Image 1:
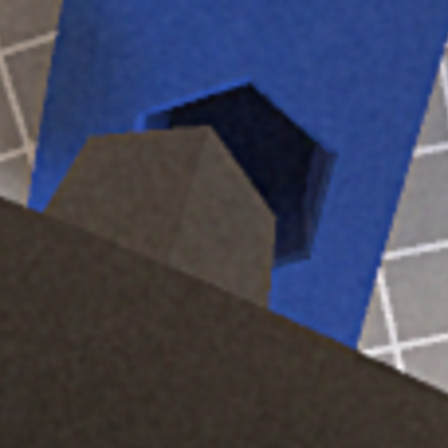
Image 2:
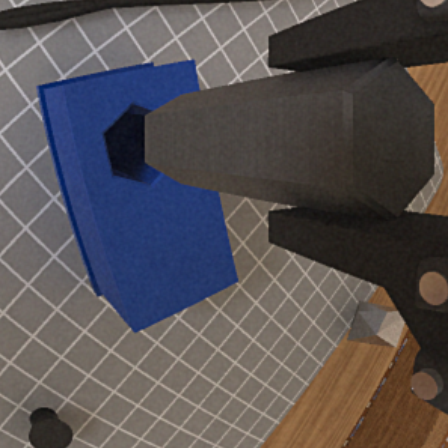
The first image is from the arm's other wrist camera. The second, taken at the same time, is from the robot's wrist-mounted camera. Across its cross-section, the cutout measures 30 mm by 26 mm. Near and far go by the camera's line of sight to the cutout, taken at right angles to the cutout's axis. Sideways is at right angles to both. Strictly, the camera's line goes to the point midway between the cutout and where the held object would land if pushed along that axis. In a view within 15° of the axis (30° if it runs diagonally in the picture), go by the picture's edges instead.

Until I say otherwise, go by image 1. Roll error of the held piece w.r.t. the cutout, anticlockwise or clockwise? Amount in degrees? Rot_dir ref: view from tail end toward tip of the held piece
Clockwise, 14 degrees
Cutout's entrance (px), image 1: [225, 185]
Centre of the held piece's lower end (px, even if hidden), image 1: [159, 223]
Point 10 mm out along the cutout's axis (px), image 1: [219, 204]
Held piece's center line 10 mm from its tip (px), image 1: [149, 253]
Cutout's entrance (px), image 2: [142, 145]
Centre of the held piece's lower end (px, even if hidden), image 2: [179, 139]
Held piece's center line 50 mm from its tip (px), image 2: [270, 139]
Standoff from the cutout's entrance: 17.5 mm
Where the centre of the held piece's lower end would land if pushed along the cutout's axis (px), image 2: [158, 135]
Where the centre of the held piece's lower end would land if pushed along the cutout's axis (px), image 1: [175, 188]
